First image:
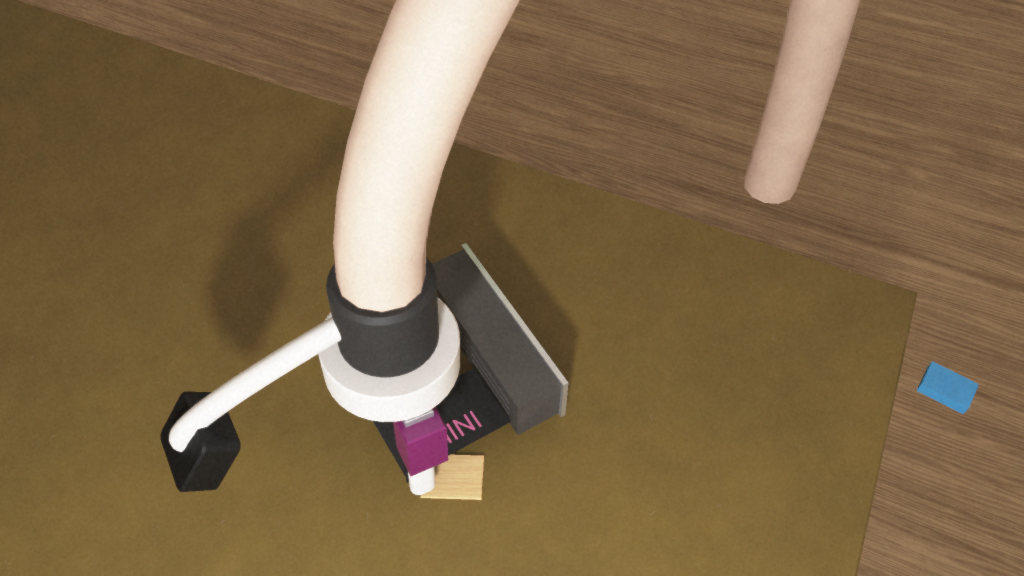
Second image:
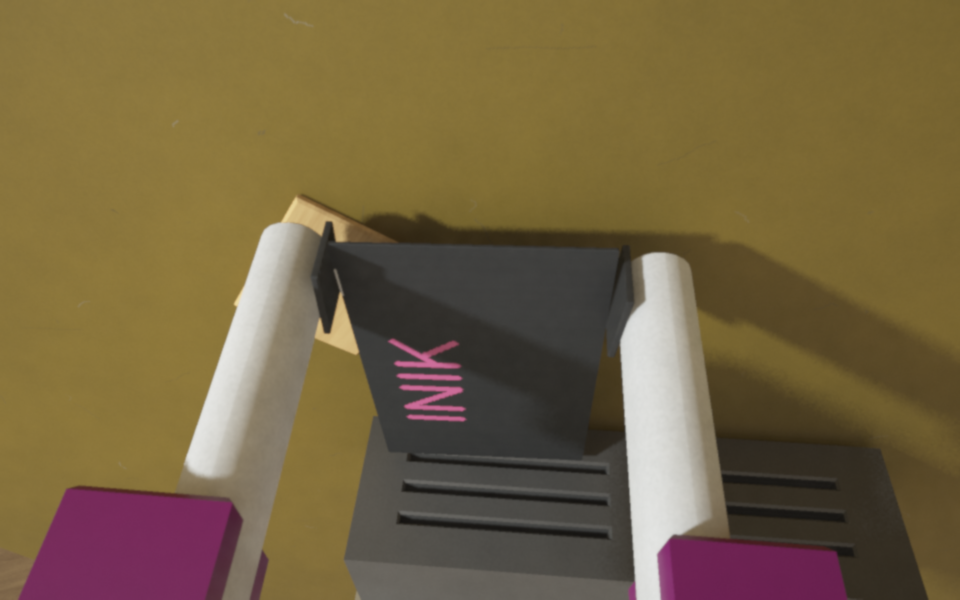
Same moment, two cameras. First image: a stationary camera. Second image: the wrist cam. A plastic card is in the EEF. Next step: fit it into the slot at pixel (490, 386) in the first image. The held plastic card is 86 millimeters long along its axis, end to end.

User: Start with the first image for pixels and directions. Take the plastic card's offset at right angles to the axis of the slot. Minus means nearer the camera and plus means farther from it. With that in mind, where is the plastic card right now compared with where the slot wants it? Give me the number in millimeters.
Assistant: -2.4 mm

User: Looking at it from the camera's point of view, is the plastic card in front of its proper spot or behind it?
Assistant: front

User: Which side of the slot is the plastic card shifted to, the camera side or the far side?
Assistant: The camera side, 2.4 mm.

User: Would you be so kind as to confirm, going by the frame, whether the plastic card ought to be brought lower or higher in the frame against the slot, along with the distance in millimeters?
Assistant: Higher, 6.0 mm

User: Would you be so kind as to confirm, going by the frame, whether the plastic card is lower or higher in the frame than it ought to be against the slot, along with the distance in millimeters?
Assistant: Lower, 6.0 mm

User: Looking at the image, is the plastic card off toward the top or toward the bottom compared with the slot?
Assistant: It's off toward the bottom of the image.

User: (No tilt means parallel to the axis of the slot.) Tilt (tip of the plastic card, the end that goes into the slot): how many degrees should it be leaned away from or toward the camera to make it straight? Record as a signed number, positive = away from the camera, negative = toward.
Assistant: -2°

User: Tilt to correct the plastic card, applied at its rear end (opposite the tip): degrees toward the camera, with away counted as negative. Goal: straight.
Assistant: -2°

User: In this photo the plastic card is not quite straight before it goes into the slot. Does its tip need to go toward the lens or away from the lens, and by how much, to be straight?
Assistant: Toward the lens, 2°
